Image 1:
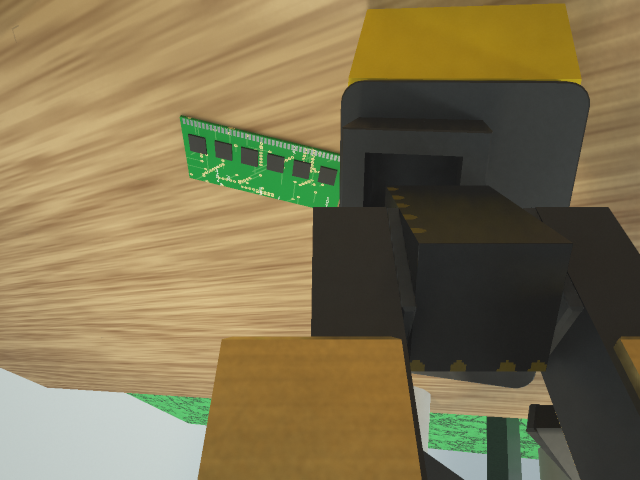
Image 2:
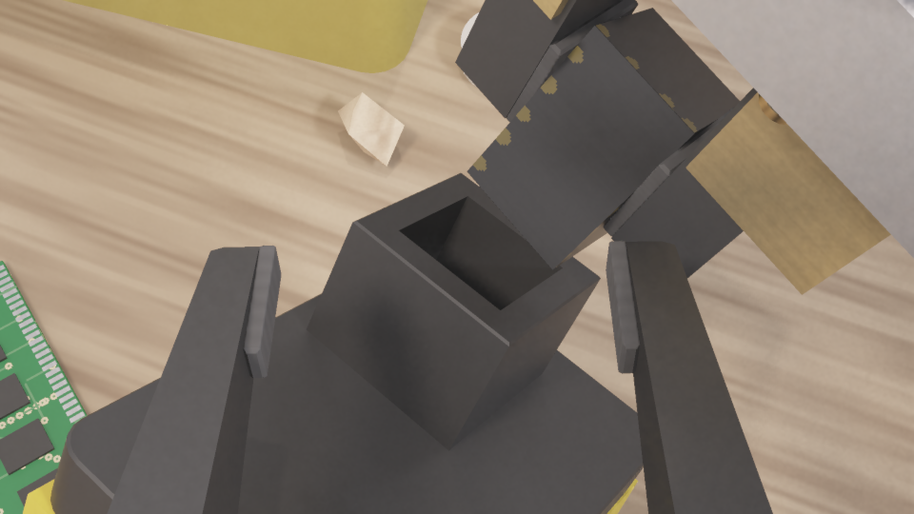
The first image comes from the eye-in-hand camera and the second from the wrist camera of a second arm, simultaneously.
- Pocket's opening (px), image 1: (409, 201)
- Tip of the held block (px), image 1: (432, 233)
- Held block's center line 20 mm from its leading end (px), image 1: (460, 273)
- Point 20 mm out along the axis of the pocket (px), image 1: (403, 227)
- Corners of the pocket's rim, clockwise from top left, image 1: (364, 152), (463, 156), (452, 248), (361, 240)
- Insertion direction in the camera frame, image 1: [0.24, -0.34, 0.91]
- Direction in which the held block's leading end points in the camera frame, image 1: [0.00, -0.35, 0.94]
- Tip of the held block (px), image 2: (540, 203)
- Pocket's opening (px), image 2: (483, 249)
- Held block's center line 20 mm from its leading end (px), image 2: (617, 122)
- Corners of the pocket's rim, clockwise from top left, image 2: (398, 230), (467, 196), (562, 267), (500, 310)
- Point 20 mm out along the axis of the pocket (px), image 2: (530, 158)
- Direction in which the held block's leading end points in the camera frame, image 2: [-0.55, 0.59, 0.59]
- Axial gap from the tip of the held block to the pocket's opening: 15.7 mm
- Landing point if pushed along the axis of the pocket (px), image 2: (501, 273)
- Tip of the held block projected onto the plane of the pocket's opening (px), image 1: (433, 212)

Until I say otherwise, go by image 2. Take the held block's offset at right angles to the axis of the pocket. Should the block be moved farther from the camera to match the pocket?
Yes

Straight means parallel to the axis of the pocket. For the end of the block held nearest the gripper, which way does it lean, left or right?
right

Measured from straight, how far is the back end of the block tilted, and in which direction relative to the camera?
4°, toward the camera

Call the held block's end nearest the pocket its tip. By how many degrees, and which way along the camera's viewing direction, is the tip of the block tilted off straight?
4° away from the camera
